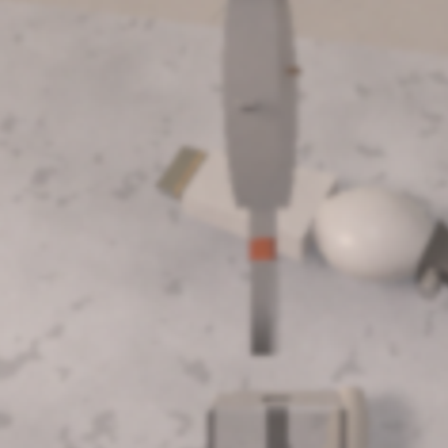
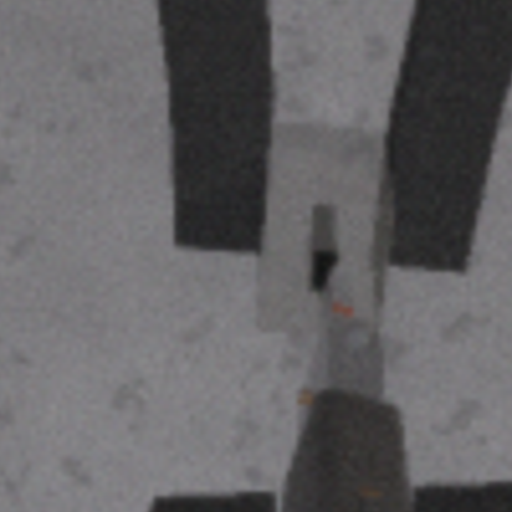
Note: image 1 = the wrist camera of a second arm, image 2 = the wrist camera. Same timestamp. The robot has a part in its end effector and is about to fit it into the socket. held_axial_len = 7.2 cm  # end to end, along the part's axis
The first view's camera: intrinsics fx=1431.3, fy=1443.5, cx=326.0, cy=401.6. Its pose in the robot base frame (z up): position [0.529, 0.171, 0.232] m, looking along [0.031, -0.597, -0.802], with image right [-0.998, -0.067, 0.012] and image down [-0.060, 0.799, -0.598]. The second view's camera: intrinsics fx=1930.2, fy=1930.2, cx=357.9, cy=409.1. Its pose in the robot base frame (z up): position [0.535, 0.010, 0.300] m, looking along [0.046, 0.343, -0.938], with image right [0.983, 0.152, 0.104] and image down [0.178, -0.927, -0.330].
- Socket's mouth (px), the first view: (276, 398)
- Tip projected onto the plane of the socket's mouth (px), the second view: (334, 268)
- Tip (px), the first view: (265, 354)
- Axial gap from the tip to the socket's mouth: 4.2 mm

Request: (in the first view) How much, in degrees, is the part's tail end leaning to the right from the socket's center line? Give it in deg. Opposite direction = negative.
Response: 0
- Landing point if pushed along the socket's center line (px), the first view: (266, 399)
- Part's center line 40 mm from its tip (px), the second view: (343, 487)
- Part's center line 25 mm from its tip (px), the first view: (261, 83)
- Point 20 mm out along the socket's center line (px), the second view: (326, 360)

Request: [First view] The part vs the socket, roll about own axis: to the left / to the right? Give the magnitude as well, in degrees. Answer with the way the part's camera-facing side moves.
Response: Unclear from this view: probably between 39 degrees left and 4 degrees left. I'd look again from closer, or from another side.

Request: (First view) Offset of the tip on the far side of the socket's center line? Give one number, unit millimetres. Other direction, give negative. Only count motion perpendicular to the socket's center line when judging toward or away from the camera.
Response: -0.5
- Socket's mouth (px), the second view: (324, 272)

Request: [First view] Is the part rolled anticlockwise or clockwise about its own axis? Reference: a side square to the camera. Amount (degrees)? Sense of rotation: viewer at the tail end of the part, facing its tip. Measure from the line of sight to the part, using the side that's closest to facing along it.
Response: Hard to tell from this view: somewhere between 51 degrees clockwise and 7 degrees clockwise. A closer look or another angle would help.
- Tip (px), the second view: (335, 285)
